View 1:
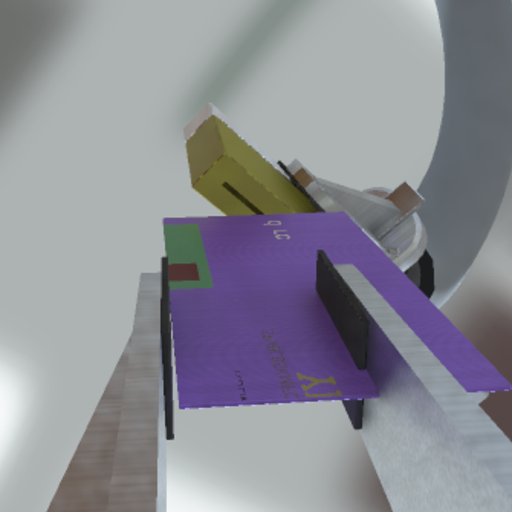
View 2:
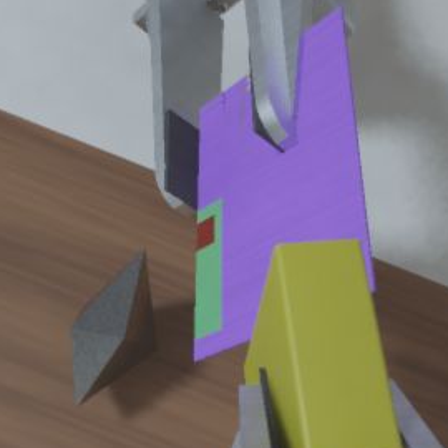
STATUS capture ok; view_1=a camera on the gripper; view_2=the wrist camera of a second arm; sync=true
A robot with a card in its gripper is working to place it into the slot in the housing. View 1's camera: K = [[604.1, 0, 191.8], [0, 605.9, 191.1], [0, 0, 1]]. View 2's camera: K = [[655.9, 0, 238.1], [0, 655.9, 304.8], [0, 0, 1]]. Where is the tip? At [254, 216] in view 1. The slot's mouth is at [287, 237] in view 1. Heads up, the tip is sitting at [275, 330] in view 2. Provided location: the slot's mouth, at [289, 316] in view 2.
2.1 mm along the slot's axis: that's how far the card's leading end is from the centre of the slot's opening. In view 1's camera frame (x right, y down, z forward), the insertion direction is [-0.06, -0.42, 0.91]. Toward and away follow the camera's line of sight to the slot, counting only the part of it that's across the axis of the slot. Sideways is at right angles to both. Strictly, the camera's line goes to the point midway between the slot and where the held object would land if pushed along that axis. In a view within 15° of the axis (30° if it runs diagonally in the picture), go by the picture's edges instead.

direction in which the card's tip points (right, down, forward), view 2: [0.01, 0.89, -0.46]

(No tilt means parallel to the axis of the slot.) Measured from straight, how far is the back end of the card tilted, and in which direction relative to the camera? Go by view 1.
7°, toward the camera

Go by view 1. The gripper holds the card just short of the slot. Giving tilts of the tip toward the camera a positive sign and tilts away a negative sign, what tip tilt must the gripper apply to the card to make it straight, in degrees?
+7°

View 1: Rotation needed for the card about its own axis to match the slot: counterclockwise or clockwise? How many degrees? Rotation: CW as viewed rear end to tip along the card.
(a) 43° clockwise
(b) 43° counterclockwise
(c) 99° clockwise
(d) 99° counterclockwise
a
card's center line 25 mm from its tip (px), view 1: [271, 249]
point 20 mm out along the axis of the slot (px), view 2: [277, 232]
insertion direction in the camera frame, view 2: [0.11, 0.92, -0.38]
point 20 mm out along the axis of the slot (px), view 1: [303, 273]
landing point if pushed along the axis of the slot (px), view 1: [253, 212]
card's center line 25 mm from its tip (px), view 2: [271, 239]

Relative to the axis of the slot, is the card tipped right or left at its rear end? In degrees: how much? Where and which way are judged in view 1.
4° right

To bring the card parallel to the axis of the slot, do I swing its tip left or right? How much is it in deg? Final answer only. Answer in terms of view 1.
4° right

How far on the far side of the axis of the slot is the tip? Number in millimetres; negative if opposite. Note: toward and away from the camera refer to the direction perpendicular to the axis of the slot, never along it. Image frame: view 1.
-12.2

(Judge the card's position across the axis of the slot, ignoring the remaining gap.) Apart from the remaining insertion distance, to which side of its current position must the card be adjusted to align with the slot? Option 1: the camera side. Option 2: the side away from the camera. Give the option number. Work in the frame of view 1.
2
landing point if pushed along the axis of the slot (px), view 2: [276, 339]

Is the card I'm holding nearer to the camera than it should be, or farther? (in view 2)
It's farther than it should be.

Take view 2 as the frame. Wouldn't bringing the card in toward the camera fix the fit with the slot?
Yes
